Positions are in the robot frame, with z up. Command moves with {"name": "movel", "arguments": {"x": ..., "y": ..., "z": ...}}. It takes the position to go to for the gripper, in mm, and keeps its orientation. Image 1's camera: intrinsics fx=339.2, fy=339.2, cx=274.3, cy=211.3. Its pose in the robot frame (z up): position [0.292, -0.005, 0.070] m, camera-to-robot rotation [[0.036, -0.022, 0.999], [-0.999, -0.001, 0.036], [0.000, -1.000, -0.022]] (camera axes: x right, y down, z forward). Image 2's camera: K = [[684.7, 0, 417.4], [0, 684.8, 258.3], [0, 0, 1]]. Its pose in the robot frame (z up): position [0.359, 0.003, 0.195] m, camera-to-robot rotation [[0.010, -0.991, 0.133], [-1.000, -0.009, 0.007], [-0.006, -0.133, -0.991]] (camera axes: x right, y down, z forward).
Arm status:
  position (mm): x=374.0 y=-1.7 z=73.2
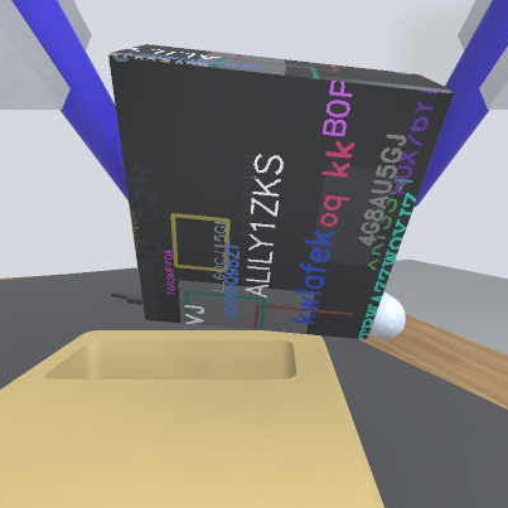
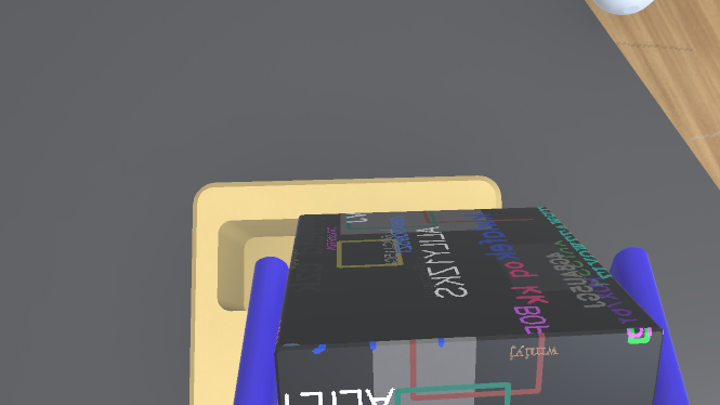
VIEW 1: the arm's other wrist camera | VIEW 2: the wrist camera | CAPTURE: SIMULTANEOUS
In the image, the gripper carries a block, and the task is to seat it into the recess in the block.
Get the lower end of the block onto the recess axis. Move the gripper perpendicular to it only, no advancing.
{"name": "movel", "arguments": {"x": 372.2, "y": 18.8, "z": 73.2}}
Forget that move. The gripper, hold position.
{"name": "movel", "arguments": {"x": 374.0, "y": -1.7, "z": 73.2}}
